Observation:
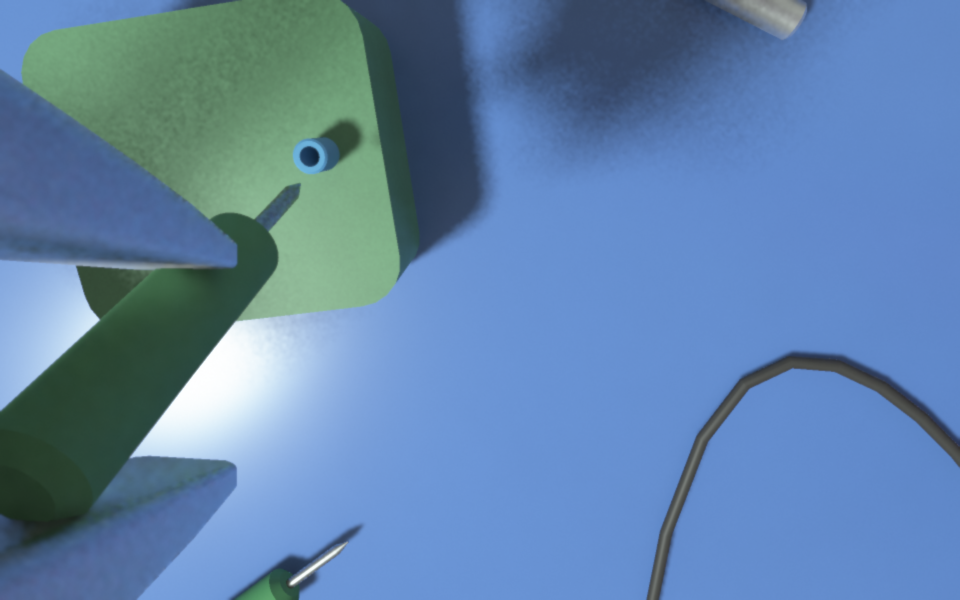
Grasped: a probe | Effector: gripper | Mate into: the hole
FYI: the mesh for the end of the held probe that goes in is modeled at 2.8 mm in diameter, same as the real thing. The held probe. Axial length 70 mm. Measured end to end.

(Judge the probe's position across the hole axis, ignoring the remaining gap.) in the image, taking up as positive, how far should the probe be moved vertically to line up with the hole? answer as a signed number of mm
+4.2 mm
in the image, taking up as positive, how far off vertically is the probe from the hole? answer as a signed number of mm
-4.2 mm
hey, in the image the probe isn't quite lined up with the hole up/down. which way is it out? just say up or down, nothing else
down
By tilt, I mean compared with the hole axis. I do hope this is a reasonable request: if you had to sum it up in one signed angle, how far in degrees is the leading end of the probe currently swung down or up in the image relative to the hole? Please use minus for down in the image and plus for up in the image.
+15°
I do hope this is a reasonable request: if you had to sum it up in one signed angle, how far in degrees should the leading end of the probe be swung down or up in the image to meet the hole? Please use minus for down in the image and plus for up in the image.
-15°
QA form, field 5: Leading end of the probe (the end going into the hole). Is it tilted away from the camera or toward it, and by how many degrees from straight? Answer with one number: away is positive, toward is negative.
-9°
